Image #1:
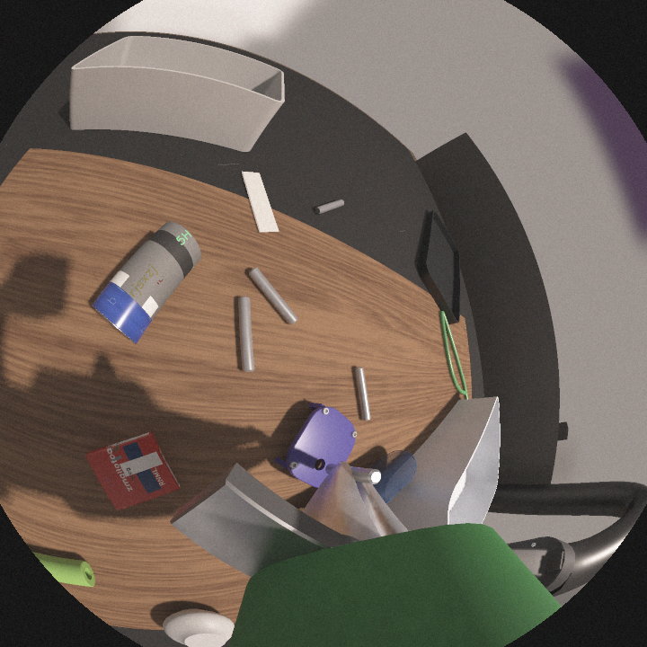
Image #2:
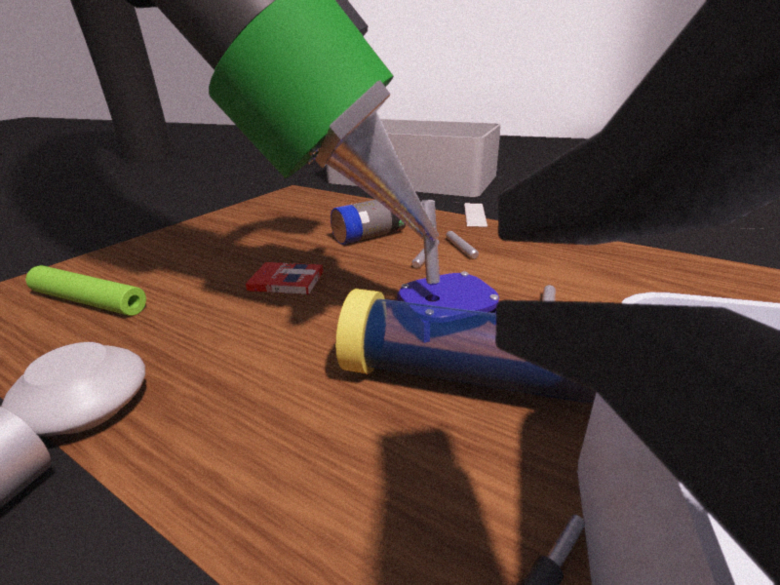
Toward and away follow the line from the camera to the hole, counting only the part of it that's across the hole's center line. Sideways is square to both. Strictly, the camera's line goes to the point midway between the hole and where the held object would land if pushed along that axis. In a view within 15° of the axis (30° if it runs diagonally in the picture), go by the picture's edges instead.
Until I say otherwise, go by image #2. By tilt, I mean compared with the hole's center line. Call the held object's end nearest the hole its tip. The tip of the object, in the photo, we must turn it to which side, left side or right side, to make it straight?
left

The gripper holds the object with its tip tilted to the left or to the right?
The tip is tilted to the right.

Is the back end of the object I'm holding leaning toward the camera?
No.
